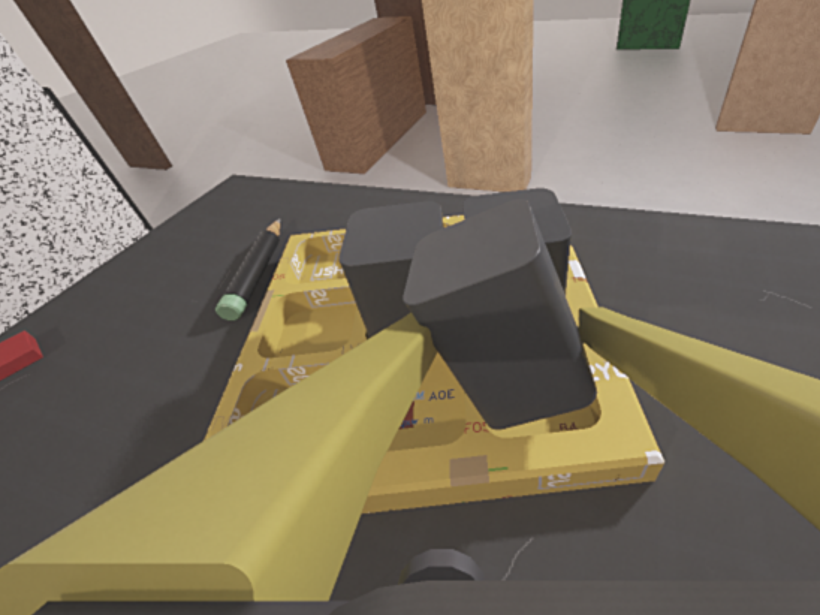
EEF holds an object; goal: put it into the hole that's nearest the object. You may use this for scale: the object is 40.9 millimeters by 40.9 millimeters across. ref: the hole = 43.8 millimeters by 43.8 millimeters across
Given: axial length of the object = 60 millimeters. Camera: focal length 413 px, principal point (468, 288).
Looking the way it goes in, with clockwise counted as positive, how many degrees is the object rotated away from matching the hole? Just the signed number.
+3

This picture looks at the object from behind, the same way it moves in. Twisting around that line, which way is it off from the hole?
Clockwise.

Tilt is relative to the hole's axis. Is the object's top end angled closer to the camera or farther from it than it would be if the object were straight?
It's angled farther from the camera.

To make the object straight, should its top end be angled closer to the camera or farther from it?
It should be angled closer to the camera.

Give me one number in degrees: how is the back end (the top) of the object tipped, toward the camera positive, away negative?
-5°

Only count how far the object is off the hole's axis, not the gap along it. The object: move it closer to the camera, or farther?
Farther

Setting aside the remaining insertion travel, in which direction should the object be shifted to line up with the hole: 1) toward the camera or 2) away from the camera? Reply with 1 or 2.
2

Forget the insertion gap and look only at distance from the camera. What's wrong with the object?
Too close to the camera.

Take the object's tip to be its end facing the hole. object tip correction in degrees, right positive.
-20

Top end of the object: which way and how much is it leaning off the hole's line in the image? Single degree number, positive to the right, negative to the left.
-20°
